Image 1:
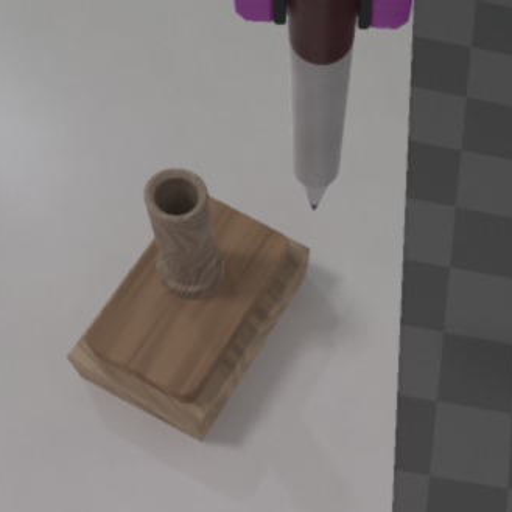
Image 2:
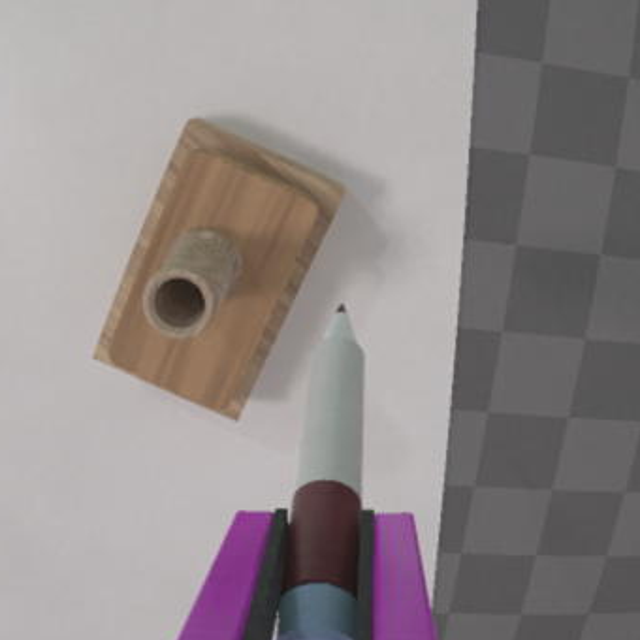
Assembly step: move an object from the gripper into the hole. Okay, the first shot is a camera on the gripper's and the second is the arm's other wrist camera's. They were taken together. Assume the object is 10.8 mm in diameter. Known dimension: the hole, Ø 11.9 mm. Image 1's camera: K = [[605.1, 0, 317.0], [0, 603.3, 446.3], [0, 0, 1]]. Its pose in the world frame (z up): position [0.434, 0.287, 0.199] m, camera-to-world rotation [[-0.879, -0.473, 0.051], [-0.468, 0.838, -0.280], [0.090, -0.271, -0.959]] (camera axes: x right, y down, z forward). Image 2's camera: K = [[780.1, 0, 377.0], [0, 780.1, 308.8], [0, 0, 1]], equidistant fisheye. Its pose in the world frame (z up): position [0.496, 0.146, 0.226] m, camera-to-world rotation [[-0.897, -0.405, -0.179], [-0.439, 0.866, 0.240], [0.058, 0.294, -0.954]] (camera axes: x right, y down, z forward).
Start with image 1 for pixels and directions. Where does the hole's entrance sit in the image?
(175, 193)

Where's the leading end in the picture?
(314, 208)

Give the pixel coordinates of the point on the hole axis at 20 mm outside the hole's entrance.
(164, 135)

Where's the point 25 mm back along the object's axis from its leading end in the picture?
(316, 157)

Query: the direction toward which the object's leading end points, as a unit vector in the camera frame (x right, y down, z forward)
[-0.02, 0.06, 1.00]

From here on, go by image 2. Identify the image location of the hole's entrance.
(178, 304)

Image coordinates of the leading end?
(342, 306)

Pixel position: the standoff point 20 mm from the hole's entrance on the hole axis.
(160, 333)

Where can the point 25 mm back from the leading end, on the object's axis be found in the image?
(337, 369)

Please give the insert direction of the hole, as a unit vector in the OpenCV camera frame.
[-0.06, -0.29, 0.95]

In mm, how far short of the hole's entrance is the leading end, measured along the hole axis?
0.3 mm

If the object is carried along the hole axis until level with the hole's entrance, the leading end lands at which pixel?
(342, 305)

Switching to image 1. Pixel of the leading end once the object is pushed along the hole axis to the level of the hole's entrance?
(314, 208)

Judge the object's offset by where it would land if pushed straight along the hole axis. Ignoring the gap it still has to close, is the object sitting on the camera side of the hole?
Yes

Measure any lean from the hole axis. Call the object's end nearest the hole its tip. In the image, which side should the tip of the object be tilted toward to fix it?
Left

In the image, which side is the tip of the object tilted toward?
Right

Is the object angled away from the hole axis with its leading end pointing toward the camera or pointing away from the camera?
Away
